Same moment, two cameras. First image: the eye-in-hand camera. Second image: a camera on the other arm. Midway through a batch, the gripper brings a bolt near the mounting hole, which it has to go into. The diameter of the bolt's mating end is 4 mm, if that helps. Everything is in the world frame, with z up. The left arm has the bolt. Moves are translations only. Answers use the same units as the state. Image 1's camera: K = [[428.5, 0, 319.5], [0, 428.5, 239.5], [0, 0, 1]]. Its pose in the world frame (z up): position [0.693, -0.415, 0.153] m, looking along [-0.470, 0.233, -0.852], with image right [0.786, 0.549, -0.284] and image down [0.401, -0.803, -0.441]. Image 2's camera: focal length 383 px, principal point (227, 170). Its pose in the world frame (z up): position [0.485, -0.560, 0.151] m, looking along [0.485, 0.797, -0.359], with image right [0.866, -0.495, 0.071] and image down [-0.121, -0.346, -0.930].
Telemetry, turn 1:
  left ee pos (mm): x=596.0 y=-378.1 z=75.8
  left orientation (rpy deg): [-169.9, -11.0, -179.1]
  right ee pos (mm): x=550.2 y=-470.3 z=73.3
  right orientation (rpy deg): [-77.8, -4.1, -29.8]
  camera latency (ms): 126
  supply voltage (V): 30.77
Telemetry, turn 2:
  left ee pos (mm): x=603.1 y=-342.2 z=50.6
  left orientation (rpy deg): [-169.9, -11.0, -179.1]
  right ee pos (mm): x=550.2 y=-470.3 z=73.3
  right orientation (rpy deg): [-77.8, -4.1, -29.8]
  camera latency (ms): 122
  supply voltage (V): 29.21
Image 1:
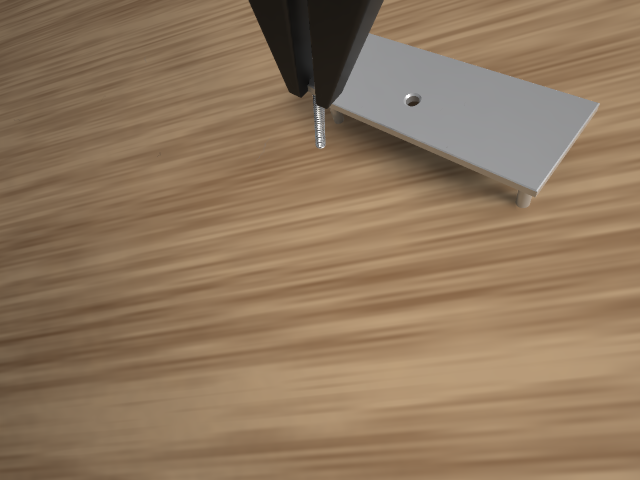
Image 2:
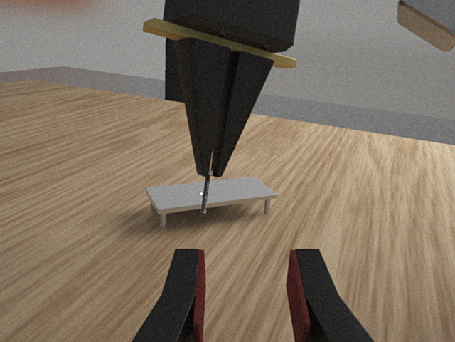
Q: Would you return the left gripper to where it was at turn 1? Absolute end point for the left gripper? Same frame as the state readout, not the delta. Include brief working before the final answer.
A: Now at x=603.1 y=-342.2 z=50.6
Move by x=-7.1 y=-35.9 z=25.2
x: 603.1 - 7.1 = 596.0
y: -342.2 - 35.9 = -378.1
z: 50.6 + 25.2 = 75.8
Answer: x=596.0 y=-378.1 z=75.8
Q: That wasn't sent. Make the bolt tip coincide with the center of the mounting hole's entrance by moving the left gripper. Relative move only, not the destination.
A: x=19.8 y=36.7 z=-5.2
